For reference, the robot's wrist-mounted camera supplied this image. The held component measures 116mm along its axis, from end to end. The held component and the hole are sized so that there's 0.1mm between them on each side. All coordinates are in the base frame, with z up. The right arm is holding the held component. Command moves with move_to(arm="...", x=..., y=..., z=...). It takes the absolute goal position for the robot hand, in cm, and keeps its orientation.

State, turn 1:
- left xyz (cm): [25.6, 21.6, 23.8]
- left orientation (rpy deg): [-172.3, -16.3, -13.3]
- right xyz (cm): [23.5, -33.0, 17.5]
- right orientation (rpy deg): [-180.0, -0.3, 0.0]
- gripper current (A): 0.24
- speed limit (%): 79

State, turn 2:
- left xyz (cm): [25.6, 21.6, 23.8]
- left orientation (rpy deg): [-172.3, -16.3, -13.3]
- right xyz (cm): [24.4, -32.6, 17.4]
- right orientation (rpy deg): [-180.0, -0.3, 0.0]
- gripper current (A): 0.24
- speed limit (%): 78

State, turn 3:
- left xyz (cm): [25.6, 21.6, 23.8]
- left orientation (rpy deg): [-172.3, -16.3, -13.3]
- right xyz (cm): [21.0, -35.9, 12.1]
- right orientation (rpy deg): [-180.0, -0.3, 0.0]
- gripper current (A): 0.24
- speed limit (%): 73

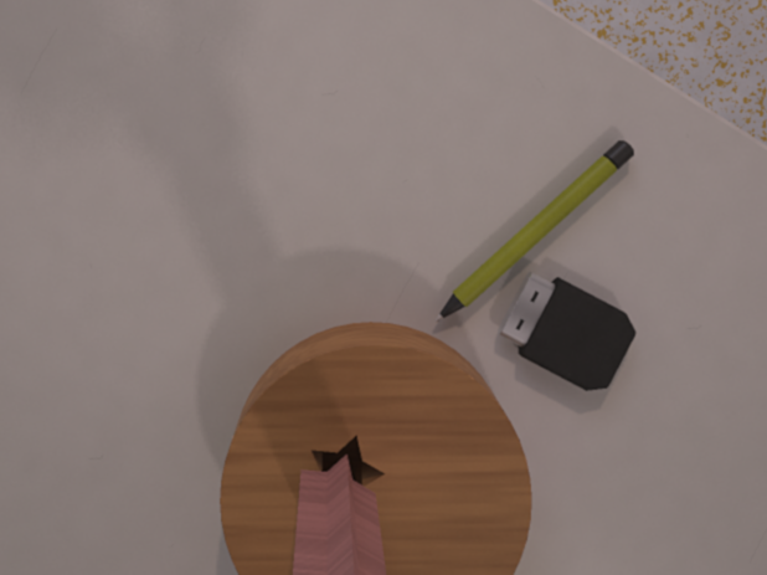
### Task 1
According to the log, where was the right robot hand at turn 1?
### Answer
[23.5, -33.0, 17.5]
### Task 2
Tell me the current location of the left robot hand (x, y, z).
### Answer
[25.6, 21.6, 23.8]
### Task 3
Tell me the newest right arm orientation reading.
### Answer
[-180.0, -0.3, 0.0]
